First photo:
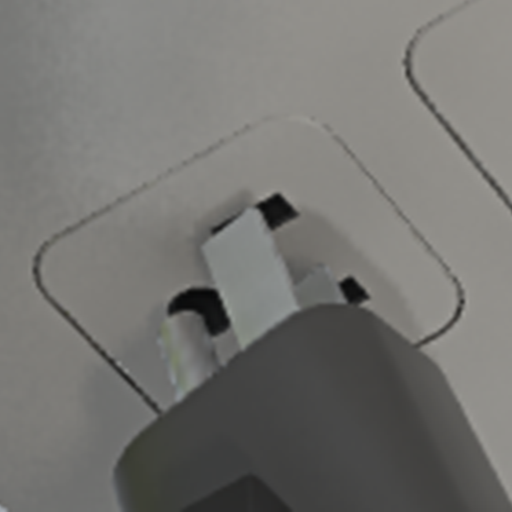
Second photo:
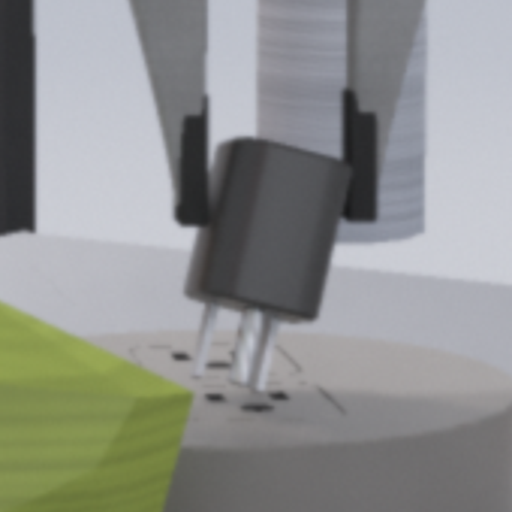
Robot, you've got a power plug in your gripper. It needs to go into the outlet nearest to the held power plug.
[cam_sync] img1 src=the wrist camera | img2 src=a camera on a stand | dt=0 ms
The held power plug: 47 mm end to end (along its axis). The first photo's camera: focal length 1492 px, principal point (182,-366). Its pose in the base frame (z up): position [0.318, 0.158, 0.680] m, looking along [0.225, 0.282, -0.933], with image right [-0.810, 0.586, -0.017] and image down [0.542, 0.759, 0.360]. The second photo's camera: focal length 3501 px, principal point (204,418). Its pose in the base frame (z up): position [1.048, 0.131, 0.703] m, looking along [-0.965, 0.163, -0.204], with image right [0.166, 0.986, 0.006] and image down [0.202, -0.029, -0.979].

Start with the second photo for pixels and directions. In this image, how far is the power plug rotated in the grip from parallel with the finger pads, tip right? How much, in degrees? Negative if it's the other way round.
-15
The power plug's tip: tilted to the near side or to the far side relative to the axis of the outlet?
Near side
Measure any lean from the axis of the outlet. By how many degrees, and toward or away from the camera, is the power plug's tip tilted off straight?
14 degrees, toward the camera.
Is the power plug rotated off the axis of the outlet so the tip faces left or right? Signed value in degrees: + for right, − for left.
-12
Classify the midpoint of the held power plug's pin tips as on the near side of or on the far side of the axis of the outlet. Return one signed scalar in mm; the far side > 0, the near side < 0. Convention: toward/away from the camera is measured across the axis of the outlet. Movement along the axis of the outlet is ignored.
-0.7
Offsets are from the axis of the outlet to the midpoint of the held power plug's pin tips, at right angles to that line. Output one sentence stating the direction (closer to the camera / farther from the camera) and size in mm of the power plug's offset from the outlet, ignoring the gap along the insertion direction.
The power plug is 0.7 mm closer to the camera.
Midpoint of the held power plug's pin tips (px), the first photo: (225,287)
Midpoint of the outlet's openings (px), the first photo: (248,287)
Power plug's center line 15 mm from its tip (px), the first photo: (280,423)
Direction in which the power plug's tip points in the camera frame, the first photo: [-0.30, -0.43, 0.86]
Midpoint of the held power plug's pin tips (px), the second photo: (231,385)
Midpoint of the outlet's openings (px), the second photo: (251,401)
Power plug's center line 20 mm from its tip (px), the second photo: (254,285)
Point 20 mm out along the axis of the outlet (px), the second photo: (252,301)
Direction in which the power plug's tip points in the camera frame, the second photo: [-0.22, 0.97, -0.04]
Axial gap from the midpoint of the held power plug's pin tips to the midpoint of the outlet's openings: 3.4 mm
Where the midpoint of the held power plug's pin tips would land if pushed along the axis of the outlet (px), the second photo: (231,402)
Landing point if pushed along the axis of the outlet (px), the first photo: (225,261)
